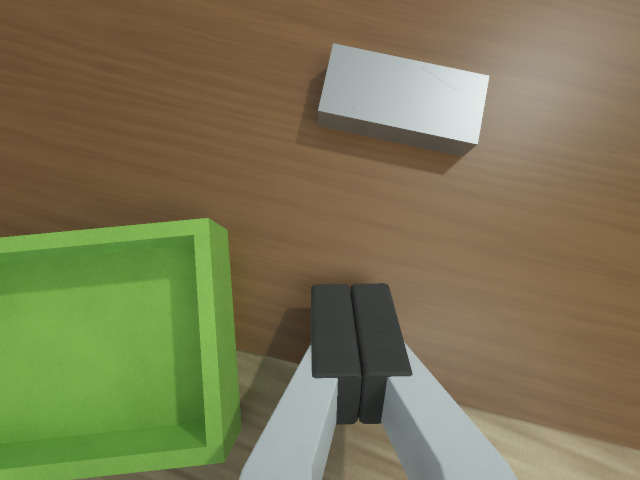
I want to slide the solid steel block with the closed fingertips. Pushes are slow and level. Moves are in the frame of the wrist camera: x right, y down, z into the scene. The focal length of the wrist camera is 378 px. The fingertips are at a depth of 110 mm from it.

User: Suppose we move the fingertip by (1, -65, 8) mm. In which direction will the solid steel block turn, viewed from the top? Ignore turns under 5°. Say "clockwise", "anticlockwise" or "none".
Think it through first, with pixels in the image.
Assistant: The push goes from (348, 307) to (351, 96).
In the image, it goes mostly up.
The center of mass is at (400, 101).
The push's line passes left of the center of mass.
Pushing up, left of the center of mass, turns it clockwise.
Answer: clockwise
